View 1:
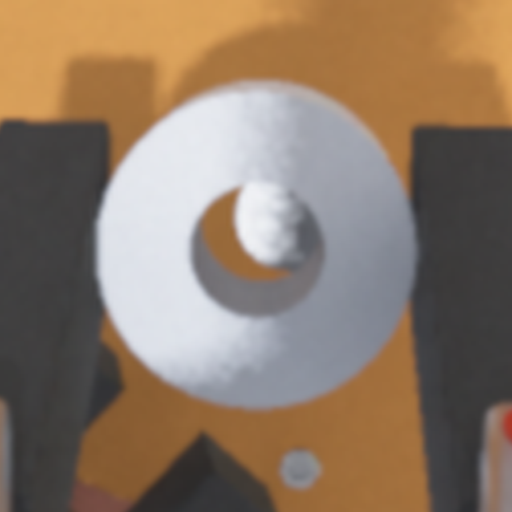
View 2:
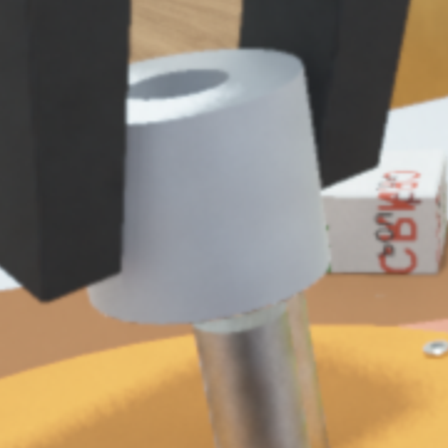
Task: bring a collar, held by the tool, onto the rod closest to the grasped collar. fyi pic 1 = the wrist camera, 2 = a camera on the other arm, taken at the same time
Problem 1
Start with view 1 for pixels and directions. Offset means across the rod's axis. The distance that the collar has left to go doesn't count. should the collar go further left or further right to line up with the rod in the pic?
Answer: further right
